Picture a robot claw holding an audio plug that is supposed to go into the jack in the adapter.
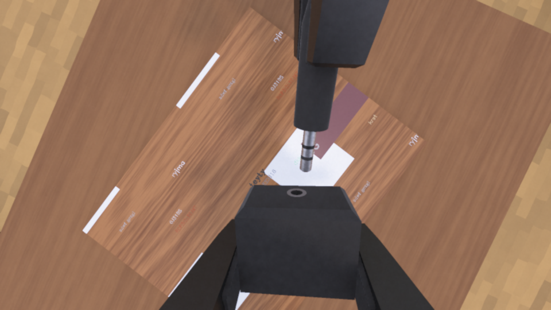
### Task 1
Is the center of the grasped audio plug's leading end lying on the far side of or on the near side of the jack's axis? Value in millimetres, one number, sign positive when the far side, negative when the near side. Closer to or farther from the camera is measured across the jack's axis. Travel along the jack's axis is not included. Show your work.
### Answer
Tip at (305, 170), jack at (296, 192)
Gap along the axis ≈ 8.0 mm
Pushed straight in, it lands at (304, 194)
Its miss has a component of 2.0 px to the near side
Scale that way ≈ 1.38 px/mm
Offset = 2.0 / 1.38 = 1.4 mm
Final answer: -1.4
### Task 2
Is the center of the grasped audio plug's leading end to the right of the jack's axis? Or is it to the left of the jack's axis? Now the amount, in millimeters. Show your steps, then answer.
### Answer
Tip at (305, 170), jack at (296, 192)
Gap along the axis ≈ 8.0 mm
Pushed straight in, it lands at (304, 194)
Its miss has a component of 8.3 px right
Scale that way ≈ 3.24 px/mm
Offset = 8.3 / 3.24 = 2.6 mm
Final answer: right, 2.6 mm
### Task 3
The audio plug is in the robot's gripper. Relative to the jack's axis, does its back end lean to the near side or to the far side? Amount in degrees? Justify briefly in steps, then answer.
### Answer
If it were straight, the audio plug would be seen about 71° from end-on
It's seen about 59° from end-on
Its back end leans 71 - 59 = 12° to the near side, so its tip points to the far side
Final answer: near side, 12°
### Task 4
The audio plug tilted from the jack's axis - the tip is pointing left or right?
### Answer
left
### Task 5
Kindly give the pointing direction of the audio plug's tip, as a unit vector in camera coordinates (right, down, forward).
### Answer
[-0.04, 0.89, 0.46]
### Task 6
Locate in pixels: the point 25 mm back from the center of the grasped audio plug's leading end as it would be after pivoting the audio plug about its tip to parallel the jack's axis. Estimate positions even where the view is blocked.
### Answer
(306, 81)
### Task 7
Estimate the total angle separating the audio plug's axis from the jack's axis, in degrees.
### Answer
14°
